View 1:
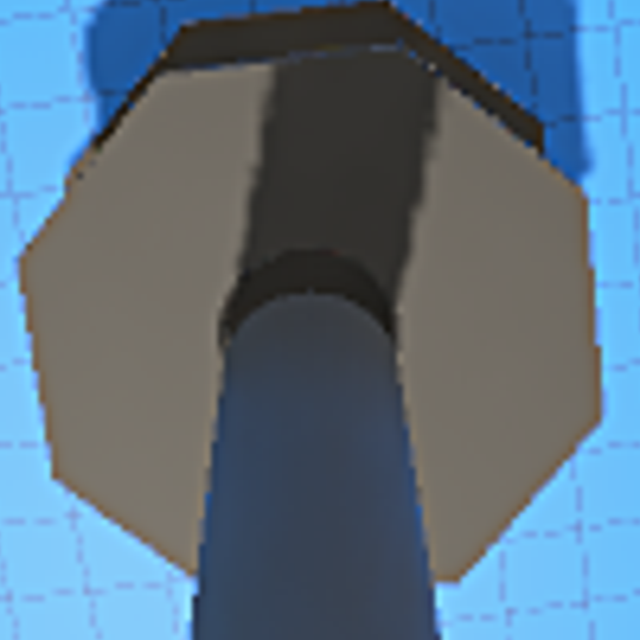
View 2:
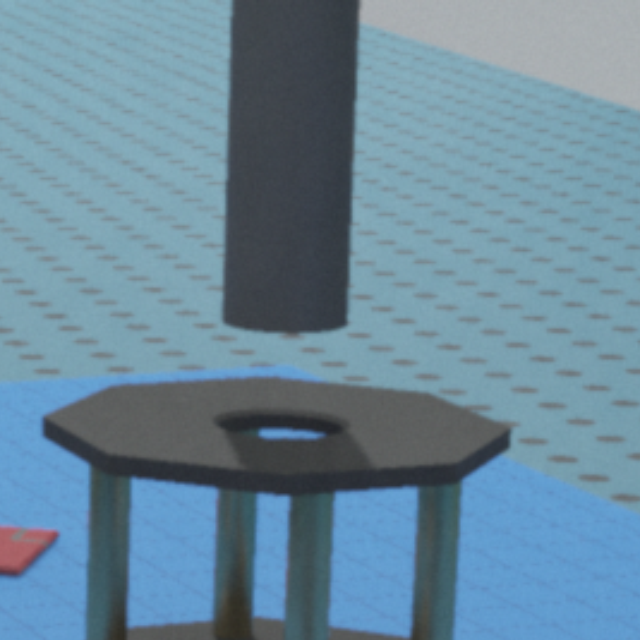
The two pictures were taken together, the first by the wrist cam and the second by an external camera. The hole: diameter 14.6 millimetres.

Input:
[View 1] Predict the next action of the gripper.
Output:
It's lined up and straight, so slide it straight in.
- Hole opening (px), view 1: (309, 334)
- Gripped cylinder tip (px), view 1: (310, 377)
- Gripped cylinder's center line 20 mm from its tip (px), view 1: (311, 471)
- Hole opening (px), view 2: (281, 422)
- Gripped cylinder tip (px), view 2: (284, 322)
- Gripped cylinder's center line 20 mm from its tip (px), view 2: (290, 144)
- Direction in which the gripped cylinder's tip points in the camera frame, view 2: [-0.01, 0.97, 0.25]
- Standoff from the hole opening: 11.6 mm
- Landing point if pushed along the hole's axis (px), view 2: (280, 423)
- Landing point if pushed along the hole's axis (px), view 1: (310, 332)
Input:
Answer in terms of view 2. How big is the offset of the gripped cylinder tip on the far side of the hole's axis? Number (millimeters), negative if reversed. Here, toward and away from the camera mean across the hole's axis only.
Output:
-0.2
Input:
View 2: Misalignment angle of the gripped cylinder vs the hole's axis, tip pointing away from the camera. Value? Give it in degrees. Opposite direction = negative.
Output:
0
